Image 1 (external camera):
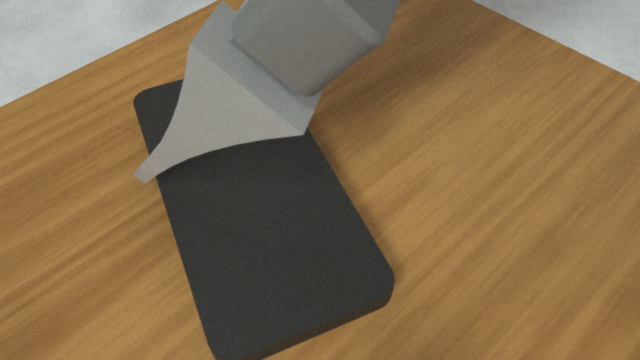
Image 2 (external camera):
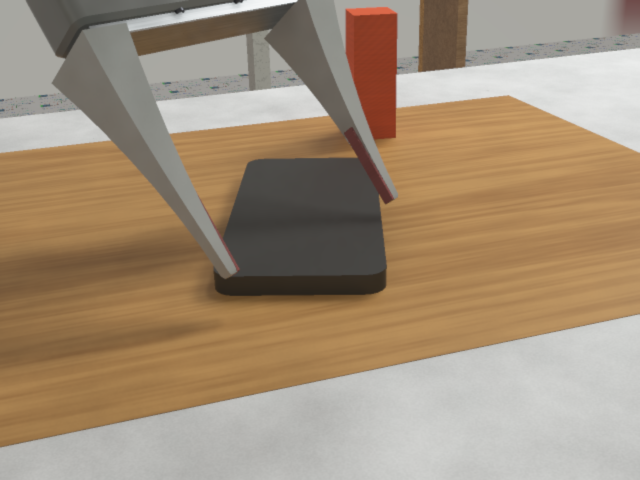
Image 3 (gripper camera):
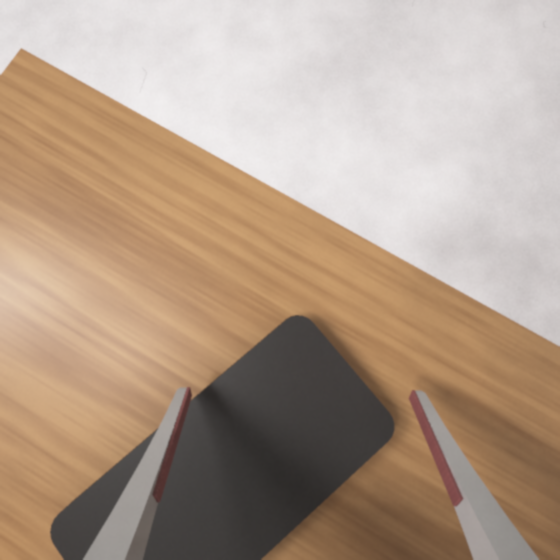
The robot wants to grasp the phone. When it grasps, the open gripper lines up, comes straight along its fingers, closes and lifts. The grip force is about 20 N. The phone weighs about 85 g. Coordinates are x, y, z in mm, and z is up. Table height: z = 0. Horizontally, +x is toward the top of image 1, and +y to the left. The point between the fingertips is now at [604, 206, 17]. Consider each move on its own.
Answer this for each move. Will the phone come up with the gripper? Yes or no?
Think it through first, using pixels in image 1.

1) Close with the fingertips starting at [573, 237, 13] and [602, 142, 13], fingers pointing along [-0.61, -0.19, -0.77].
Open fingertips: [118, 150] and [323, 104]
Their height above the table: 13 mm
Way in: clear.
Between the pads: nothing. They close 2 mm short of it.
Answer: No

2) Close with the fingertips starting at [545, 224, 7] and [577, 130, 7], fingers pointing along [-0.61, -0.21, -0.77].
Open fingertips: [136, 205] and [348, 149]
Their height above the table: 7 mm
Way in: clear.
The fingers overlap it by 6 mm from their tips.
Width at the pads: 74 mm
Once gripped, the pads press on it about 5° from head-on.
Weight: about 85 g
Center of mass: [247, 182]
The pads can hold that.
Answer: Yes

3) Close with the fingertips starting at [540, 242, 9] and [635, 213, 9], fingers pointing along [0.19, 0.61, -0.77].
Open fingertips: [90, 212] and [192, 68]
Their height above the table: 9 mm
Way in: clear.
The fingers overlap it by 3 mm from their tips.
They meet a corner or a slope.
That's too steep for friction to hold.
Answer: No

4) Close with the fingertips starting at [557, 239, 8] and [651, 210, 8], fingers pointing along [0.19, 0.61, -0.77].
Open fingertips: [107, 184] and [202, 52]
Their height above the table: 8 mm
Way in: clear.
The fingers overlap it by 5 mm from their tips.
They meet a corner or a slope.
That's too steep for friction to hold.
Answer: No

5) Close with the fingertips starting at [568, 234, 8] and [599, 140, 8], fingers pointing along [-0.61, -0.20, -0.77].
Open fingertips: [124, 164] and [326, 115]
Their height above the table: 8 mm
Way in: clear.
The fingers overlap it by 5 mm from their tips.
Width at the pads: 74 mm
Once gripped, the pads press on it about 5° from head-on.
Weight: about 85 g
Center of mass: [247, 182]
The pads can hold that.
Answer: Yes

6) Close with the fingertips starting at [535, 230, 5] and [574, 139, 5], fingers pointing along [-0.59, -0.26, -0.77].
Open fingertips: [118, 228] and [330, 157]
Their height above the table: 5 mm
Way in: clear.
The fingers overlap it by 8 mm from their tips.
Width at the pads: 73 mm
Once gripped, the pads press on it head-on.
Weight: about 85 g
Center of mass: [247, 182]
The pads can hold that.
Answer: Yes

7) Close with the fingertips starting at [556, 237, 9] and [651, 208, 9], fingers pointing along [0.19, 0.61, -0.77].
Open fingertips: [112, 183] and [206, 51]
Their height above the table: 9 mm
Way in: clear.
The fingers overlap it by 3 mm from their tips.
They meet a corner or a slope.
That's too steep for friction to hold.
Answer: No

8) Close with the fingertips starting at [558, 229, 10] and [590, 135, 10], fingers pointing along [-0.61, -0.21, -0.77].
Open fingertips: [130, 178] and [338, 125]
Their height above the table: 10 mm
Way in: clear.
The fingers overlap it by 2 mm from their tips.
Width at the pads: 74 mm
Once gripped, the pads press on it about 5° from head-on.
Weight: about 85 g
Center of mass: [247, 182]
The pads can hold that.
Answer: Yes
